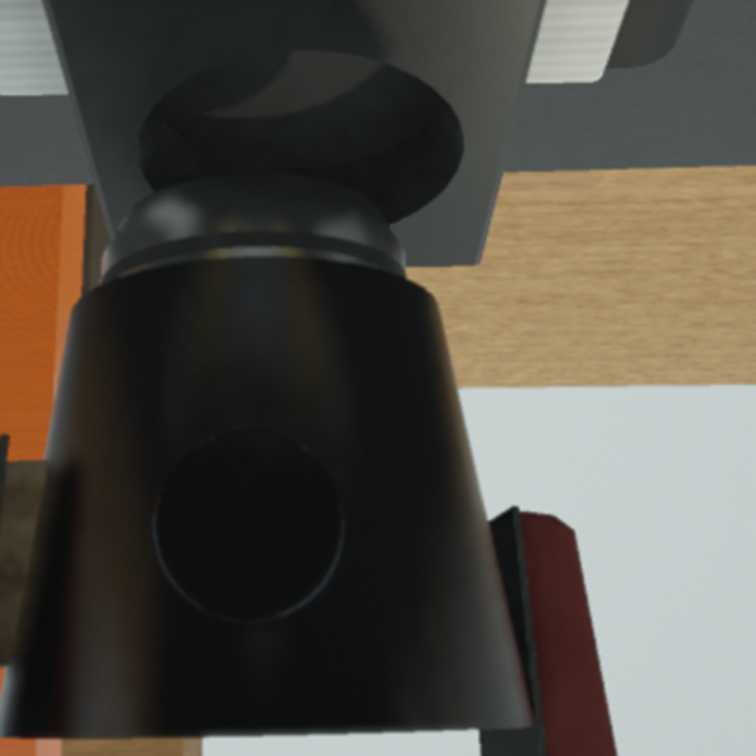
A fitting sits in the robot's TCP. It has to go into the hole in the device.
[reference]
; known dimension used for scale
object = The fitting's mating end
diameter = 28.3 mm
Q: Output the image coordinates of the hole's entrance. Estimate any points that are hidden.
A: (299, 158)
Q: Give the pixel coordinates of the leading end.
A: (252, 228)
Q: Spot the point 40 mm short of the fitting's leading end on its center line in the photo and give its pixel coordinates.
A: (262, 669)
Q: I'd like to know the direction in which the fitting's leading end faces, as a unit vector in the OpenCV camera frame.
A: [-0.02, -0.94, 0.33]
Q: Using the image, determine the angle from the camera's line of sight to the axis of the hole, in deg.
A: 55°
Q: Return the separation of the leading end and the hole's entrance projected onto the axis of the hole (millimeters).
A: 4.5 mm
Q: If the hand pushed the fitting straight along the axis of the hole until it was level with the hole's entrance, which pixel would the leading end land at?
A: (252, 188)
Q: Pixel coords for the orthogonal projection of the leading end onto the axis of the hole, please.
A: (300, 199)
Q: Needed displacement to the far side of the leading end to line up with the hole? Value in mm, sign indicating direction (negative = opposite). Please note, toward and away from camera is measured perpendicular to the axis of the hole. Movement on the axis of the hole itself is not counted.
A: -4.9
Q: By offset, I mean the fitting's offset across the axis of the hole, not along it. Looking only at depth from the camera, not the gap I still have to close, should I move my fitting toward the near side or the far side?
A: Toward the near side.
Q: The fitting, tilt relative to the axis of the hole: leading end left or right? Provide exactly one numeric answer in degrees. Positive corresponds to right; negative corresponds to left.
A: -1
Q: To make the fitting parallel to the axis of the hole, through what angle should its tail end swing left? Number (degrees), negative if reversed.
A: +1
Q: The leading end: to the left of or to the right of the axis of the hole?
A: Left
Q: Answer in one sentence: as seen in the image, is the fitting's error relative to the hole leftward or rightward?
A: Its error is leftward.
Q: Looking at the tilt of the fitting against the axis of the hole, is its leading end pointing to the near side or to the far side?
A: Near side
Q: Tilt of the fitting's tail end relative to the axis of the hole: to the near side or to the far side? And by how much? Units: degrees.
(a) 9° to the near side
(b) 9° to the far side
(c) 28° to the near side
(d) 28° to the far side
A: b
